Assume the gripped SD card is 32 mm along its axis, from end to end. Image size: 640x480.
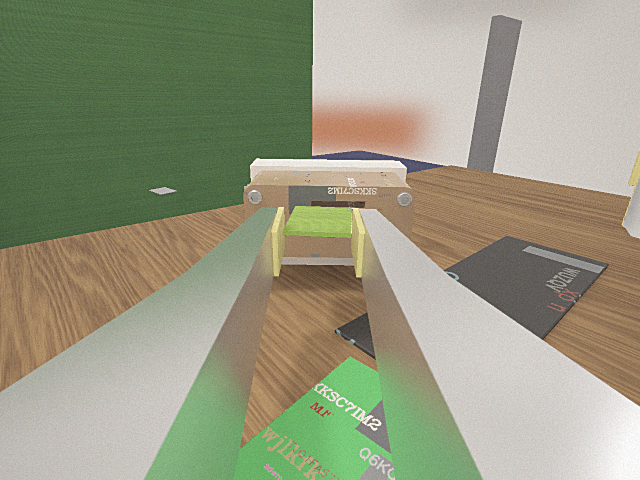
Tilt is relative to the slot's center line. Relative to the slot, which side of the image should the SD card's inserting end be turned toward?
Left
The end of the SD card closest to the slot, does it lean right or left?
It leans right.
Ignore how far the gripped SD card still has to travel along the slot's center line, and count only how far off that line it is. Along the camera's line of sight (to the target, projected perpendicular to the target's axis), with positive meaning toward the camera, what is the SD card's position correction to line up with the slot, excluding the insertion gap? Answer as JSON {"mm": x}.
{"mm": -2.1}
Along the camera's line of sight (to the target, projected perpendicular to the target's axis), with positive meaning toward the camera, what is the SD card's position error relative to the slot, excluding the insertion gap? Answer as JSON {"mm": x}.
{"mm": 2.1}
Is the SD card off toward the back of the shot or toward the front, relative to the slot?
Toward the front
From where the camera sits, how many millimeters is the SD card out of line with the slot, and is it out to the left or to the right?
6.6 mm, to the left
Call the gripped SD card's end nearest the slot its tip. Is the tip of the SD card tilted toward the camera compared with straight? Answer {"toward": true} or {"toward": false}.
{"toward": false}
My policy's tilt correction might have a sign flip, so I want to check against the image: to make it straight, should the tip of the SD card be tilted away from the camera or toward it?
The tip should be tilted toward the camera.
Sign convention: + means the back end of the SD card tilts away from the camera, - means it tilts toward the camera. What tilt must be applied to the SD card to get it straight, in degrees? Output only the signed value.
+2
